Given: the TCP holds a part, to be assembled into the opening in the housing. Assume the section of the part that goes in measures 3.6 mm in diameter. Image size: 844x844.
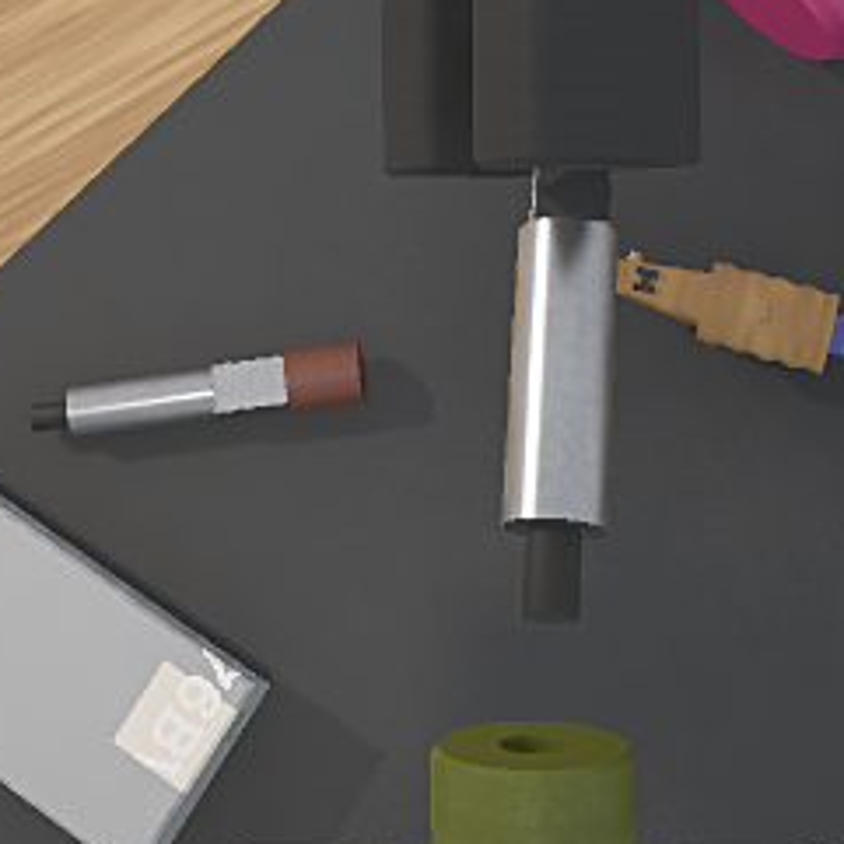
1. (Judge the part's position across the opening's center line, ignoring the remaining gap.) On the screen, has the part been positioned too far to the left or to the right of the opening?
It has been positioned too far to the right.

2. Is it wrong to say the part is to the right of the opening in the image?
No

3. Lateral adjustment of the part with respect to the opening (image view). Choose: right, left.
Left

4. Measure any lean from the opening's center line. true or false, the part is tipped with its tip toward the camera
true

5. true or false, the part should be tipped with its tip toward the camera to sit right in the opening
false

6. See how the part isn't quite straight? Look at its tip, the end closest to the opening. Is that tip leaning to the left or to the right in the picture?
Left
